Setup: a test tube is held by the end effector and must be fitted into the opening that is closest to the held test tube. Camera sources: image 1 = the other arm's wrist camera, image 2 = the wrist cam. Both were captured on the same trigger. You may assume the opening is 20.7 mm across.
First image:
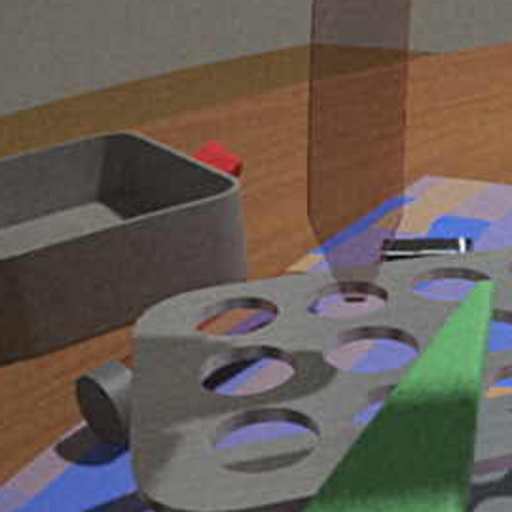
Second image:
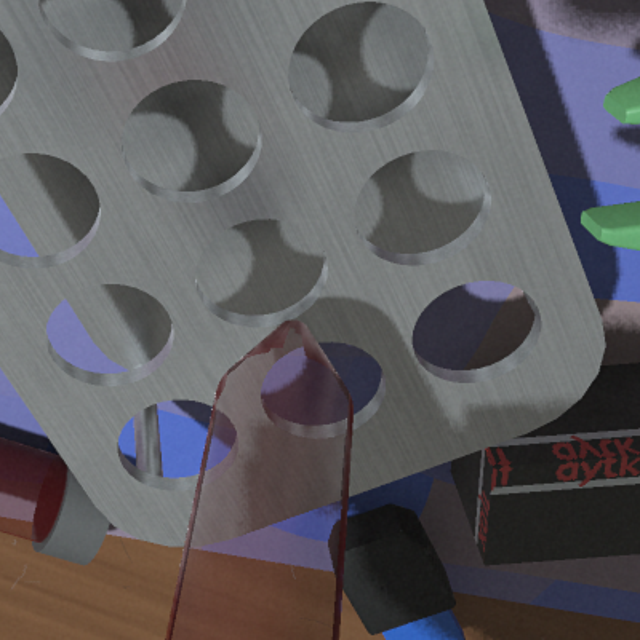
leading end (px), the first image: [355, 300]
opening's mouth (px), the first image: [370, 347]
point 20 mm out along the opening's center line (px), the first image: [366, 259]
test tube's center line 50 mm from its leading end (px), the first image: [359, 46]
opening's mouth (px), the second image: [261, 274]
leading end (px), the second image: [293, 332]
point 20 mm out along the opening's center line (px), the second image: [279, 354]
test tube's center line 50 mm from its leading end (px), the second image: [258, 592]
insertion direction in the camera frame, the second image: [-0.01, -0.51, 0.86]
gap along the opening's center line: 12.5 mm
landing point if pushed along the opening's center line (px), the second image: [281, 284]
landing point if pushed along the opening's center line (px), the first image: [358, 355]
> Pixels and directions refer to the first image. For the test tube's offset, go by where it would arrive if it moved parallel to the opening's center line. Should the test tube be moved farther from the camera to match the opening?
Yes
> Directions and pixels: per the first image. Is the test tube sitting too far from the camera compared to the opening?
No
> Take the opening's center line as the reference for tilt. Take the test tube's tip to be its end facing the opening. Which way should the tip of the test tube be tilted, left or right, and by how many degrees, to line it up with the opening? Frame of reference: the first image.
Right, 3 degrees
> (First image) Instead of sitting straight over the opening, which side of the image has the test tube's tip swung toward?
Left
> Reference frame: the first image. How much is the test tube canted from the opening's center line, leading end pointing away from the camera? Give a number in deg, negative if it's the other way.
-13
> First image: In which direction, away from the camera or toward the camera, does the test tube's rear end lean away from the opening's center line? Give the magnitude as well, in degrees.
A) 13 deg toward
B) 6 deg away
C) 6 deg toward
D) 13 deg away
D
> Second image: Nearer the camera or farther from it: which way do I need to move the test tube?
Nearer the camera.
